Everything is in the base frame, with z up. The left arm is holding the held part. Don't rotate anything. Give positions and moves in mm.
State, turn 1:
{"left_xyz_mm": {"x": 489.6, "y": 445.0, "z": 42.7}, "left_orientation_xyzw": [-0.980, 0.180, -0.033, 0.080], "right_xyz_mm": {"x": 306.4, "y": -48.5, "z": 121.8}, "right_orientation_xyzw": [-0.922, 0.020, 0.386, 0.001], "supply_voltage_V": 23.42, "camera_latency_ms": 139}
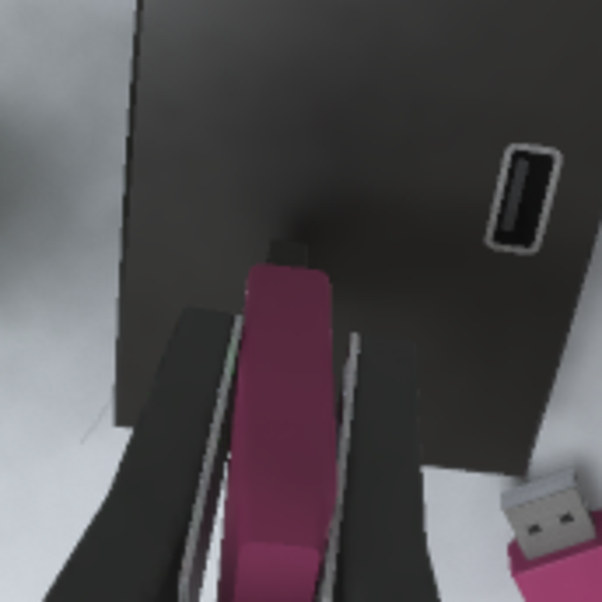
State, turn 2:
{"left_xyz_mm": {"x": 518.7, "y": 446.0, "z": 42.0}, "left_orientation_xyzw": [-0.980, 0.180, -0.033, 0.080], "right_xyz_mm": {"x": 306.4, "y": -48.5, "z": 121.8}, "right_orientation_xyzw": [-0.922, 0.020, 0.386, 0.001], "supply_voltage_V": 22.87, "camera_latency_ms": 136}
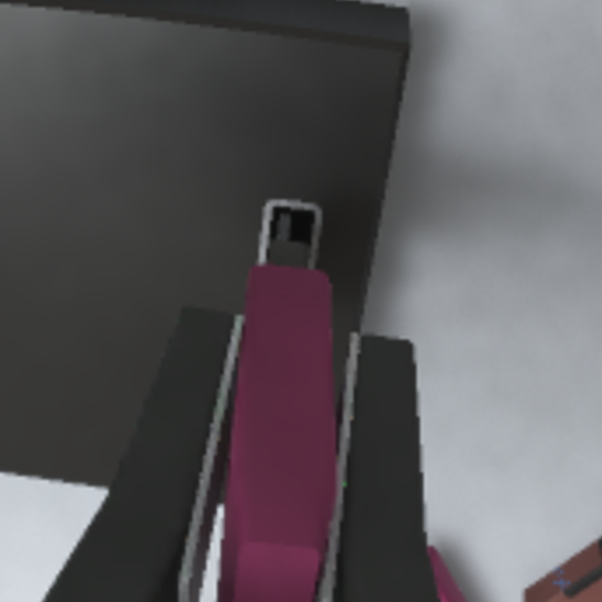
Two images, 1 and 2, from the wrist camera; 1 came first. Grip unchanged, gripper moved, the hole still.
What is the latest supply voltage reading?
22.87 V
